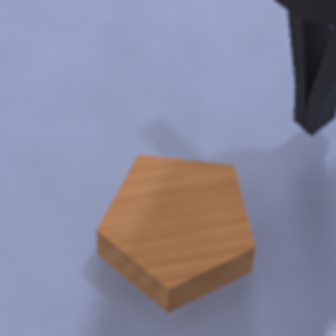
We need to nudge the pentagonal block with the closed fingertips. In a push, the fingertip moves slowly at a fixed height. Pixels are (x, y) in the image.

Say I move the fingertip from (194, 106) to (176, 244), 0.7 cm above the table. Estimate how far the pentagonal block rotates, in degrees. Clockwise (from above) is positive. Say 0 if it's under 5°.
0
